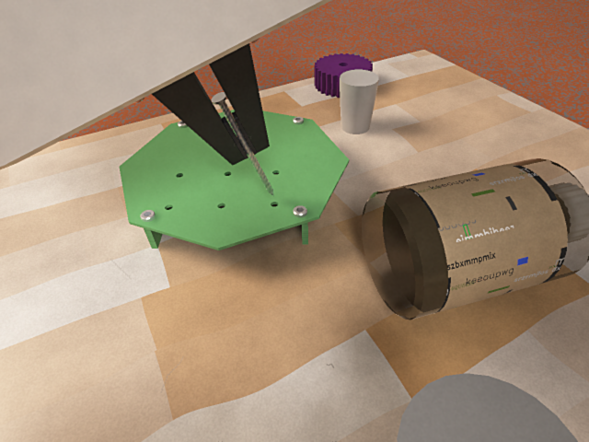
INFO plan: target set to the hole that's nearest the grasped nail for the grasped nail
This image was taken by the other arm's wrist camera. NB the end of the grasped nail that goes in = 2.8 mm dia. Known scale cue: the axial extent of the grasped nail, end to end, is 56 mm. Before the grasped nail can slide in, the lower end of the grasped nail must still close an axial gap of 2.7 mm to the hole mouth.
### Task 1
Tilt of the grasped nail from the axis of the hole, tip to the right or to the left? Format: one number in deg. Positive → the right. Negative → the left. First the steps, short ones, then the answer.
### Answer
Tip at (273, 196)
50 mm back along its center line: (226, 110)
If it were straight, that would be at (264, 97)
The difference has a component of 39.3 px to the left
At about 2.61 px/mm, that's 39.3 / 2.61 = 15.1 mm
Its top leans asin(15.1 / 50) = 18° that way, so its tip points to the right
=> 18

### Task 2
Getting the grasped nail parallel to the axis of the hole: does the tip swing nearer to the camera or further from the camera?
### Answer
Nearer

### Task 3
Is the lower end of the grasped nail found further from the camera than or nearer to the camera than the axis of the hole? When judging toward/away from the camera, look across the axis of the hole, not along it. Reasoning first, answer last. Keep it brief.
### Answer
Tip at (273, 196), hole at (274, 204)
Gap along the axis ≈ 2.7 mm
Pushed straight in, it lands at (274, 200)
Its miss has a component of 3.4 px further from the camera
Scale that way ≈ 1.37 px/mm
Offset = 3.4 / 1.37 = 2.5 mm
=> Further
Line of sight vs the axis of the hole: 49 degrees
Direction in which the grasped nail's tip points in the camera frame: [0.32, 0.60, 0.73]
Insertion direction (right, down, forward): [0.03, 0.72, 0.69]
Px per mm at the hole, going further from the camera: 1.4
